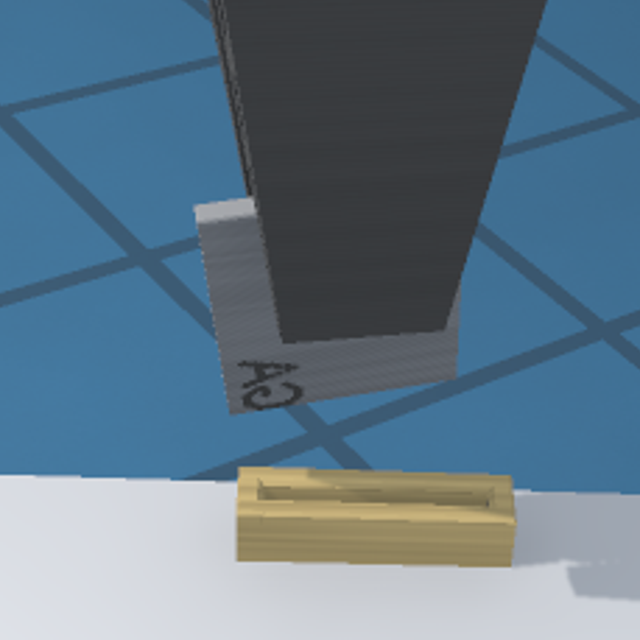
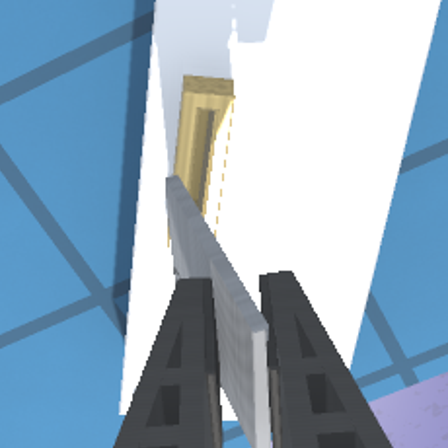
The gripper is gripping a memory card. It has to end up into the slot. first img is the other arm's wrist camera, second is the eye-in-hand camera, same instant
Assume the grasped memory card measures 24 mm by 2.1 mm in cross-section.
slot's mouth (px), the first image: [377, 492]
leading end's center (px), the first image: [342, 389]
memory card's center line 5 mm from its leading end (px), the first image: [341, 363]
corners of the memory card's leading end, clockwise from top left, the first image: [226, 399], [452, 363], [456, 380], [229, 416]
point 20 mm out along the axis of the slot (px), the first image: [385, 340]
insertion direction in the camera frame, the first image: [-0.11, 0.72, 0.69]
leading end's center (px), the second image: [176, 237]
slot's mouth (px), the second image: [199, 178]
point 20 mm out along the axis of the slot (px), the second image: [200, 251]
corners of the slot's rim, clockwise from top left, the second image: [199, 111], [215, 112], [198, 240], [184, 239]
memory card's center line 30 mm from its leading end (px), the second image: [256, 384]
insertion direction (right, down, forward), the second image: [-0.05, -0.46, 0.89]
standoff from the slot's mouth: 11 mm
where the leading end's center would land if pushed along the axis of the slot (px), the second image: [177, 198]
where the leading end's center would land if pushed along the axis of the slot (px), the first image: [339, 472]
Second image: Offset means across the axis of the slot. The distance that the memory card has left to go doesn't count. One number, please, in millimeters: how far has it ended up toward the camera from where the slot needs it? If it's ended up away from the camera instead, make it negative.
-4 mm
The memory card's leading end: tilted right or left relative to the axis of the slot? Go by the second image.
left
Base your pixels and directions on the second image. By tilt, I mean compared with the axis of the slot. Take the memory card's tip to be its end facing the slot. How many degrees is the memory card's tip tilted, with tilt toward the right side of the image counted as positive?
-20°
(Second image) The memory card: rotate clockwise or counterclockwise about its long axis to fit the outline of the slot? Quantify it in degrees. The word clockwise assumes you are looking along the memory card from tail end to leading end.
clockwise, 11°
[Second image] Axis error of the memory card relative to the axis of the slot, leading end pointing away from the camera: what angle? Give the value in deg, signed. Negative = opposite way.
-6
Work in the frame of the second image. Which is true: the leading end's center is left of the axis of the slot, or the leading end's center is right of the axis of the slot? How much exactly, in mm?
left, 4 mm
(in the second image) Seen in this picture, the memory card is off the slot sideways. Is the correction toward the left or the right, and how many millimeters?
Toward the right, 4 mm
